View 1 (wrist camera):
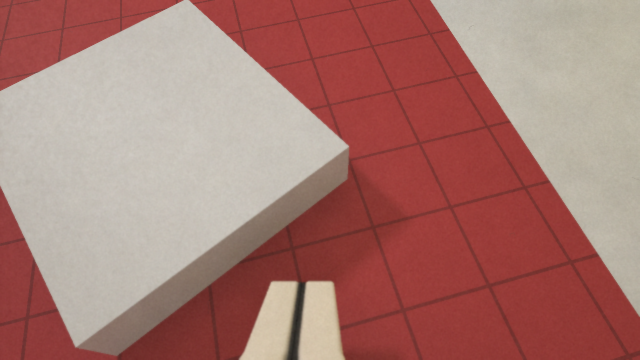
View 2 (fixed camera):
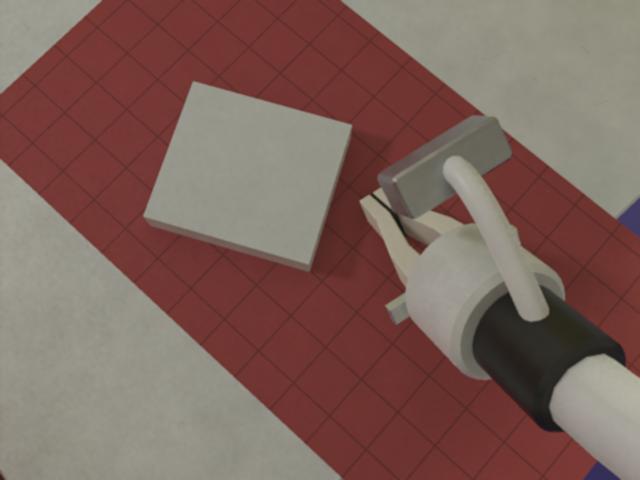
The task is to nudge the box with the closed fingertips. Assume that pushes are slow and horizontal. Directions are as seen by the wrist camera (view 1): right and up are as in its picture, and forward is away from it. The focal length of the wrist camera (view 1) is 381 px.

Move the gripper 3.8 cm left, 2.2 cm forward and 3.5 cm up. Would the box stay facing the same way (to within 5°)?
Yes.

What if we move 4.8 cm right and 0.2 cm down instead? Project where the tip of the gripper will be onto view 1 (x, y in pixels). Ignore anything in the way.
[455, 315]
